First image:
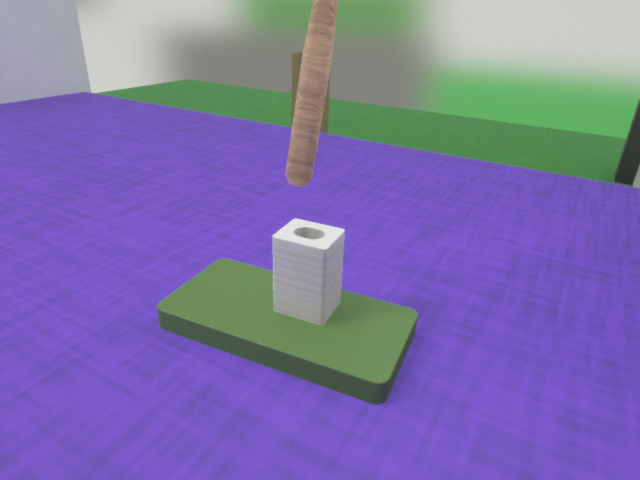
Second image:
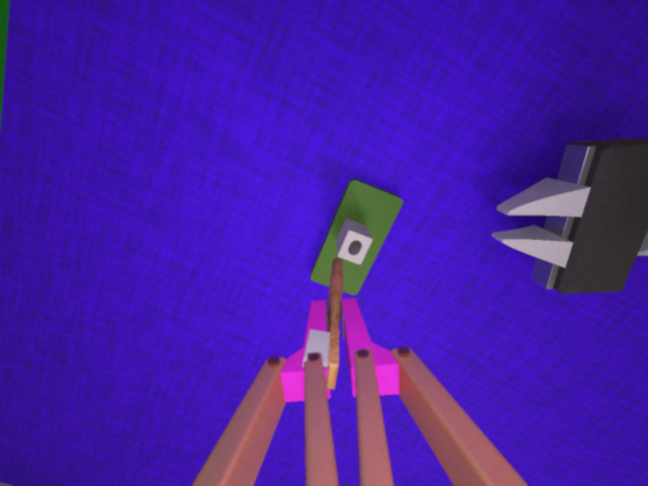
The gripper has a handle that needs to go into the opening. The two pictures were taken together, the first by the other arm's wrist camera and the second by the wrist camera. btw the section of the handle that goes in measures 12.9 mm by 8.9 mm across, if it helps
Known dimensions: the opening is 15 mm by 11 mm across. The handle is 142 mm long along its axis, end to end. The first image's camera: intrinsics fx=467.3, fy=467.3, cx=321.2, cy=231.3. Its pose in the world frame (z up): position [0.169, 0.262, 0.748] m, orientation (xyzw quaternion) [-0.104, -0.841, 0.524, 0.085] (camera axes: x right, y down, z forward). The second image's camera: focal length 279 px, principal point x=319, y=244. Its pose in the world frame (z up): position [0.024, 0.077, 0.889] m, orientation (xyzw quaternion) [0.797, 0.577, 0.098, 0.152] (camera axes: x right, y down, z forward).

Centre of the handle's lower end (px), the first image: x=297, y=184
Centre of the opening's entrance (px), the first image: x=309, y=233
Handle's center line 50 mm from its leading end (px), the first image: x=314, y=76
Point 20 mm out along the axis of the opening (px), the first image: x=310, y=192
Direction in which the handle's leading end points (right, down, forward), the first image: [-0.17, 0.91, 0.39]
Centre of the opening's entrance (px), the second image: x=354, y=247
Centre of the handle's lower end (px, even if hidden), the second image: x=337, y=263
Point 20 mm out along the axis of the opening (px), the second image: x=357, y=256
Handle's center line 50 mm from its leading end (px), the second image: x=336, y=284
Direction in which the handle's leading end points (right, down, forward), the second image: [0.08, -0.23, 0.97]
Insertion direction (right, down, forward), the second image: [0.02, -0.36, 0.93]
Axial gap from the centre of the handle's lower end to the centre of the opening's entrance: 17.5 mm
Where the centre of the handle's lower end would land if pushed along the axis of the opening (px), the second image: x=336, y=255
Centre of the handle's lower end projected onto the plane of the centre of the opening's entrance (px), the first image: x=296, y=217
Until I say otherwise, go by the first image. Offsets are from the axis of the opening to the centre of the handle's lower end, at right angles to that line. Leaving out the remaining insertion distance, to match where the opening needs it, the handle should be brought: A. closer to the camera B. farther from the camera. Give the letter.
A
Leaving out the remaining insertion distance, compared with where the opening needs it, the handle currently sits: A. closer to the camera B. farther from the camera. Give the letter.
B
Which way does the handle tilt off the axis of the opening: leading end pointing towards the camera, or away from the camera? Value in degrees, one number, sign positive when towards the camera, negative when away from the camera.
3
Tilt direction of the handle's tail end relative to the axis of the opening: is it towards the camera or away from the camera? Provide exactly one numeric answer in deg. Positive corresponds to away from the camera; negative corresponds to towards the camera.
3
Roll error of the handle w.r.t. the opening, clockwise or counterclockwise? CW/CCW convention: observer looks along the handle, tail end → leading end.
Counterclockwise
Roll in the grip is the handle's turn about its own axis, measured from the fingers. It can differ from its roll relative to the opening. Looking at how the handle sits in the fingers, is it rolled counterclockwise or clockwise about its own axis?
Clockwise
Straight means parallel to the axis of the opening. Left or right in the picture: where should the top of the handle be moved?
Left
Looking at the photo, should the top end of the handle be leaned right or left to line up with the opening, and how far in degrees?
Left, 8°
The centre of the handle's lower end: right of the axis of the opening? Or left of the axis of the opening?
Left
